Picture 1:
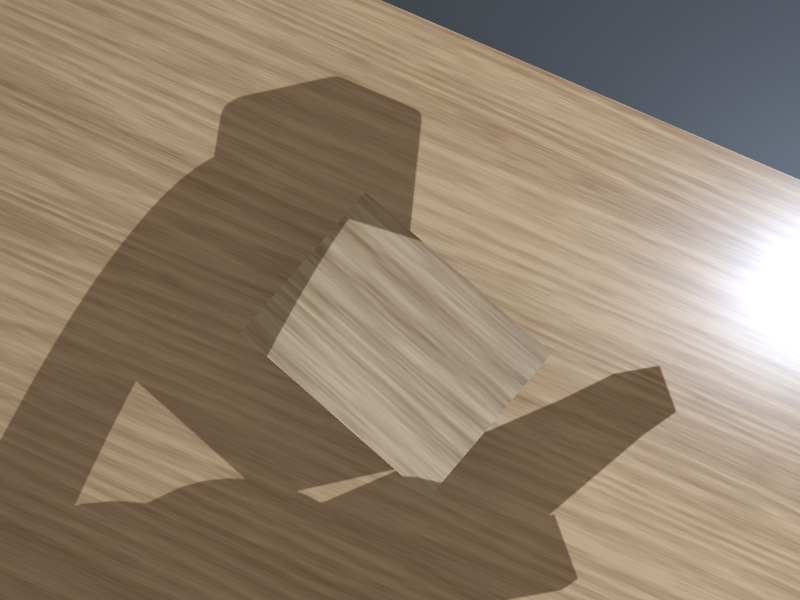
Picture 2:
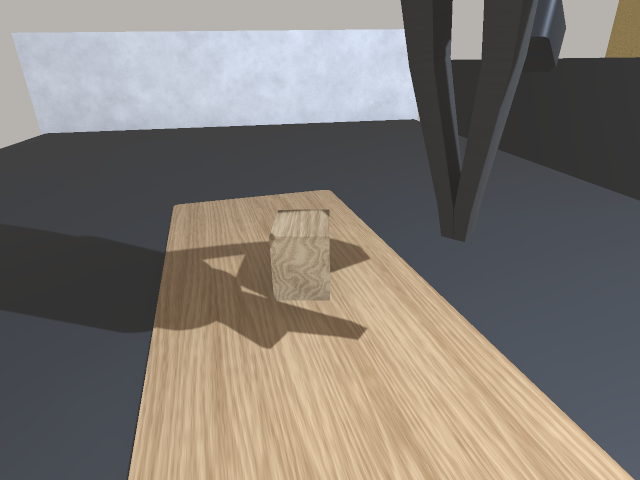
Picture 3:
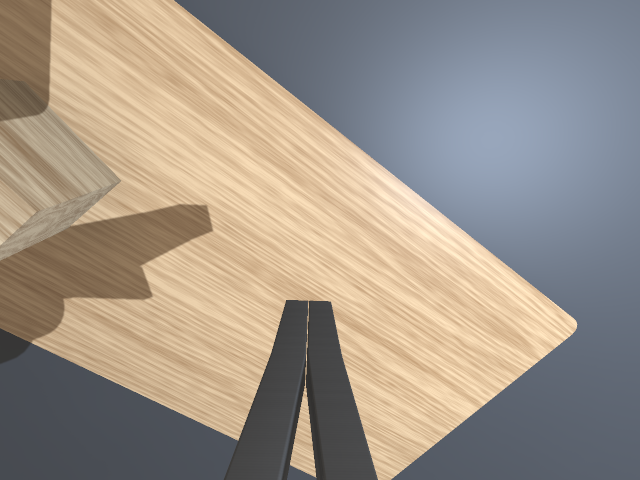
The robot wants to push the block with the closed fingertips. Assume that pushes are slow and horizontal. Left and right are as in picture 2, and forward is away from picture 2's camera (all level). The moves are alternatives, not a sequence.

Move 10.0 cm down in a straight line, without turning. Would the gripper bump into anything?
Yes.

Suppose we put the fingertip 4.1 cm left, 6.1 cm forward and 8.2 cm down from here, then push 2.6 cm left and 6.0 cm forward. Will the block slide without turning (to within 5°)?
No

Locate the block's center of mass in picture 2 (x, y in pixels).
(302, 253)

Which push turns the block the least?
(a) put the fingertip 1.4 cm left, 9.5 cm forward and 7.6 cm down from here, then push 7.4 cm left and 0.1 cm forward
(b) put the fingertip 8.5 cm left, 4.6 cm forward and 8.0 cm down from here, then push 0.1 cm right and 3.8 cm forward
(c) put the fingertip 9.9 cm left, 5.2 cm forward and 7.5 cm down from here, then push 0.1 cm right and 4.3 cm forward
(b)

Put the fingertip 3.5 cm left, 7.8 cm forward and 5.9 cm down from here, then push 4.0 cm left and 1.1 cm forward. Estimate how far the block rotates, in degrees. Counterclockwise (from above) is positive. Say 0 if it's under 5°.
-35

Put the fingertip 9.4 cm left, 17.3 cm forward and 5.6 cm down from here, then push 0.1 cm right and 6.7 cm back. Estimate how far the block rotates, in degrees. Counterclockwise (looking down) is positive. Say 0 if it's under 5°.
31

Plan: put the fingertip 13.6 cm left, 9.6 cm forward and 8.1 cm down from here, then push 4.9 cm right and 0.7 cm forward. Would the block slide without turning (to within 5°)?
Yes

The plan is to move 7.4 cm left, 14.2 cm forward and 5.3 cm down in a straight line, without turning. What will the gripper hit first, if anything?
The block

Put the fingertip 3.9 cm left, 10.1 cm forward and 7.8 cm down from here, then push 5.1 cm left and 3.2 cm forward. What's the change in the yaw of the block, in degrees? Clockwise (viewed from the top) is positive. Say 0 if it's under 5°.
-50

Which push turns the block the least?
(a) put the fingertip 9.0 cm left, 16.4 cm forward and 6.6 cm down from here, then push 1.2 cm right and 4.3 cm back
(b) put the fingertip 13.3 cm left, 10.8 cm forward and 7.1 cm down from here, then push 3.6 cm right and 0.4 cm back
(b)
